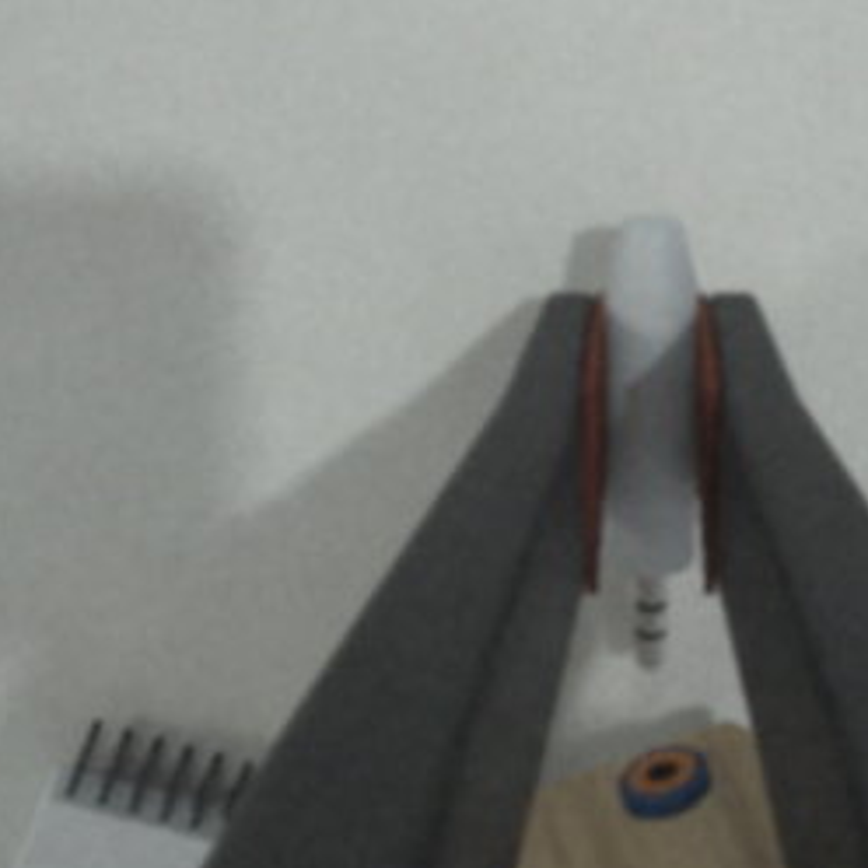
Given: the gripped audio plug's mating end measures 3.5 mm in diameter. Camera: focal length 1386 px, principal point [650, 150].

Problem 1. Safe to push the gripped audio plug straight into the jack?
No. Tilt the gripped audio plug's back end 13° left and 6° away from the camera, pivoting on its tip. Move the gripped audio plug 1.9 mm left and 9.2 mm towards the camera. Then guide it straight in.
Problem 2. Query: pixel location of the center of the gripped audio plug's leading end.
[650, 665]
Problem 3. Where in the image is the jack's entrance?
[662, 771]
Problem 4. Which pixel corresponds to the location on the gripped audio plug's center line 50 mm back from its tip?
[650, 252]
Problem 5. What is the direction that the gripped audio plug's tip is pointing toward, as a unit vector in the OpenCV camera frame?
[0.00, 0.98, 0.21]
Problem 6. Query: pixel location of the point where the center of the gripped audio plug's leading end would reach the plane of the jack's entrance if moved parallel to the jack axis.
[666, 723]
